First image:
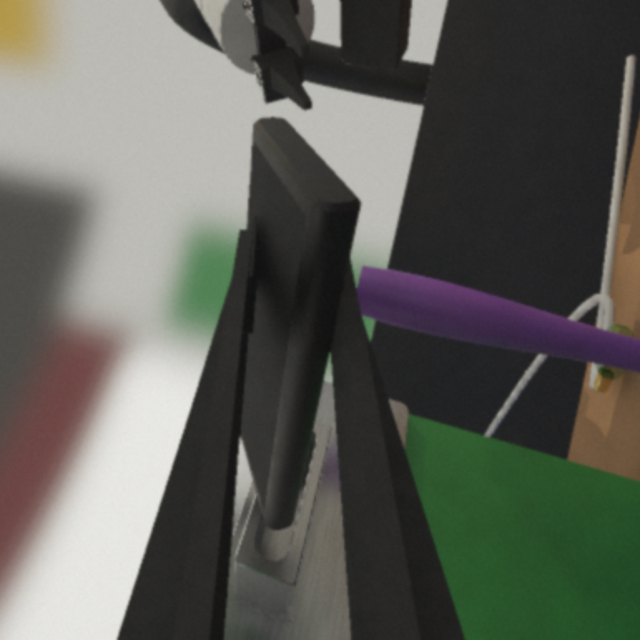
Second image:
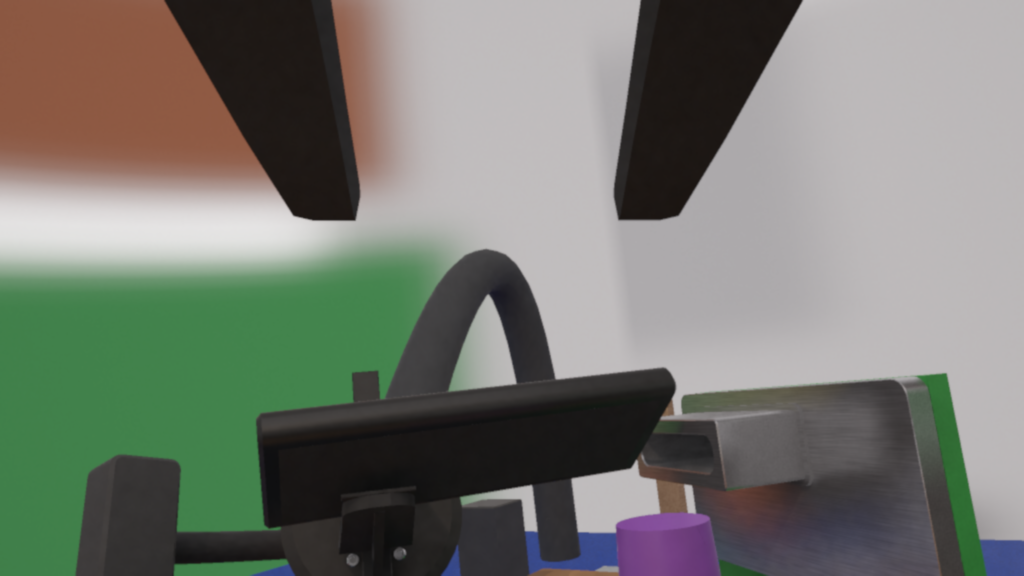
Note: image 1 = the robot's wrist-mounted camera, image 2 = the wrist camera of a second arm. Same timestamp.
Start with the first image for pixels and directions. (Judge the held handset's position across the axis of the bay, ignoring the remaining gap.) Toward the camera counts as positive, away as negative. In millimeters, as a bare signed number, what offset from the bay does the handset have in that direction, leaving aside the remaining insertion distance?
-3.2

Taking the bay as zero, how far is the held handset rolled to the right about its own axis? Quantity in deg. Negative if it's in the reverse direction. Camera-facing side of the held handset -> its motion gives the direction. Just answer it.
34

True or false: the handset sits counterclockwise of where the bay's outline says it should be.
True.

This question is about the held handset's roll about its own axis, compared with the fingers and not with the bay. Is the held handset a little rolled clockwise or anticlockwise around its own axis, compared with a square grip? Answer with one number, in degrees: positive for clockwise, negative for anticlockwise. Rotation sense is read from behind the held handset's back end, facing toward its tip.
-19

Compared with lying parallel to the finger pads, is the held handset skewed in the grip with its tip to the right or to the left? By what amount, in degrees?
left, 3 degrees

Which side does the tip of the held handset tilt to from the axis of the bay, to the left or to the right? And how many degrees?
left, 2 degrees

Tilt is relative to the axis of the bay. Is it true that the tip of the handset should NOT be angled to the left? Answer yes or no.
yes

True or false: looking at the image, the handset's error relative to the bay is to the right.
False

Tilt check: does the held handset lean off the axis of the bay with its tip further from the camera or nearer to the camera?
nearer

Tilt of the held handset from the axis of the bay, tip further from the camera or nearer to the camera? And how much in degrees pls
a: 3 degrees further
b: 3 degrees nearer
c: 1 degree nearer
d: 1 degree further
b

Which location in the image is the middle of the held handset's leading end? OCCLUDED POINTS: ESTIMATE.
(261,462)

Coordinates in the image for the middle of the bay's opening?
(288,485)

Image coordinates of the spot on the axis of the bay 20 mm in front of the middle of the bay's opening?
(292,457)

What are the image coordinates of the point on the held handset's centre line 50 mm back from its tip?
(272,371)

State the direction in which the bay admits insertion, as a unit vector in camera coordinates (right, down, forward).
[-0.04, 0.80, 0.60]

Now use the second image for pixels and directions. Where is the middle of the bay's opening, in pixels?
(673,451)

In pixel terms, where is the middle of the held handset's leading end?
(648,420)

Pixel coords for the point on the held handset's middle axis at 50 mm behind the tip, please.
(509,440)

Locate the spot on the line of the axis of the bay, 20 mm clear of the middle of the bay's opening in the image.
(619,458)

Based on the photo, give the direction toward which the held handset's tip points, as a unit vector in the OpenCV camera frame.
[0.94, -0.06, 0.33]

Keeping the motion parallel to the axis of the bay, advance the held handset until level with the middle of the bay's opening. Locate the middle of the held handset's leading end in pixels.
(669,417)

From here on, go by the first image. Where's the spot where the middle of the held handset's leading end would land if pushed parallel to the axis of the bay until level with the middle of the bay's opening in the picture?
(260,473)
